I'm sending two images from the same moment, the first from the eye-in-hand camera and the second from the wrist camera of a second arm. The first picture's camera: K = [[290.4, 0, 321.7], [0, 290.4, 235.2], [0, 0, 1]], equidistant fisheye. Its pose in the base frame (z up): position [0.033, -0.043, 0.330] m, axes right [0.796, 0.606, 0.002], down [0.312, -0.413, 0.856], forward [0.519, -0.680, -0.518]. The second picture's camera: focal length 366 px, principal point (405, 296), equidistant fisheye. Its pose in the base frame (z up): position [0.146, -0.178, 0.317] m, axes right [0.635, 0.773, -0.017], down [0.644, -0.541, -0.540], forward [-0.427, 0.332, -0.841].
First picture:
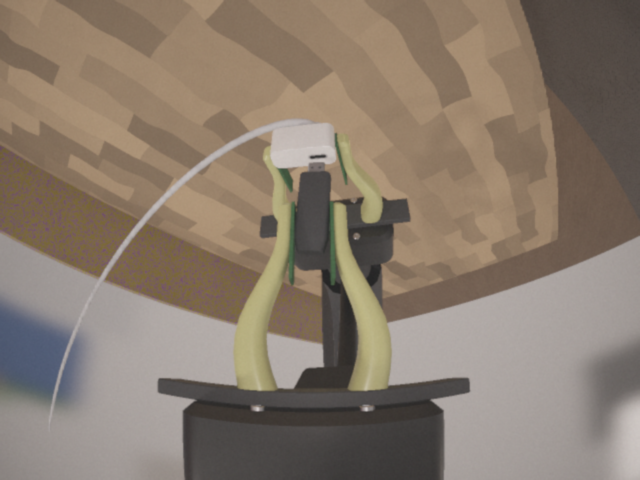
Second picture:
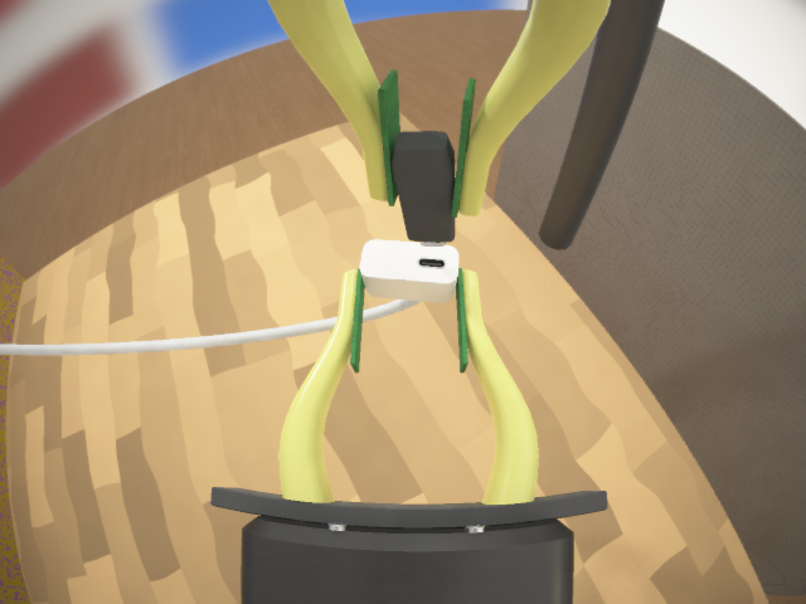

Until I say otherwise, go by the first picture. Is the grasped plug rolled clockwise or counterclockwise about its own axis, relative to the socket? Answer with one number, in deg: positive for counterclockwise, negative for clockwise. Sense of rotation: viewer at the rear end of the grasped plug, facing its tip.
1
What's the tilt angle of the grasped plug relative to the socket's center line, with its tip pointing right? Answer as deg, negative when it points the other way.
4
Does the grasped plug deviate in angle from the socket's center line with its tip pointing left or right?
right
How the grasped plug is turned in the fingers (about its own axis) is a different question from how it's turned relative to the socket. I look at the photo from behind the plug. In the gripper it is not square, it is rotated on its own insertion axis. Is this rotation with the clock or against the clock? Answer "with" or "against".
against
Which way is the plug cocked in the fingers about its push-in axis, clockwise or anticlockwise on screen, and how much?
anticlockwise, 8°
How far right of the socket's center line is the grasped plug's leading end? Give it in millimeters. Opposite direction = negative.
-0.5
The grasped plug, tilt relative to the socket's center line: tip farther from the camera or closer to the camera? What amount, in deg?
2° closer
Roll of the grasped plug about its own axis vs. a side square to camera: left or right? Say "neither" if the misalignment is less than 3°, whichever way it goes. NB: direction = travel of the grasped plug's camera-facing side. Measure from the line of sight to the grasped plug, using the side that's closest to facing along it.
left
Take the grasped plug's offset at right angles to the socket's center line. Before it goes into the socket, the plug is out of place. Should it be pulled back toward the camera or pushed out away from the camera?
Pushed out
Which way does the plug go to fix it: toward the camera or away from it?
Away from the camera, 3.3 mm.
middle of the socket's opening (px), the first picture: (317, 156)
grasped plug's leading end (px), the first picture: (316, 163)
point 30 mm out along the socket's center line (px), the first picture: (318, 208)
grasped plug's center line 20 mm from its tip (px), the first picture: (314, 199)
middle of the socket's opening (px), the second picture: (431, 262)
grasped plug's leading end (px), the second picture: (432, 243)
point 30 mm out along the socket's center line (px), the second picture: (434, 206)
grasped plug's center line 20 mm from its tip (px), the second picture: (428, 206)
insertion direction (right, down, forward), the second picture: [0.03, 0.41, 0.91]
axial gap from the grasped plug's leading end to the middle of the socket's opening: 6.7 mm
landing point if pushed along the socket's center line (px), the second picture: (432, 254)
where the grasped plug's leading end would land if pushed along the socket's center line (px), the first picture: (316, 152)
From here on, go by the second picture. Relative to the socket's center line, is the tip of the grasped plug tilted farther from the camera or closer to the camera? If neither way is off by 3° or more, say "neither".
neither
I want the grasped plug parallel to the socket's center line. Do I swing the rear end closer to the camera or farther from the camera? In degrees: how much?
2° farther
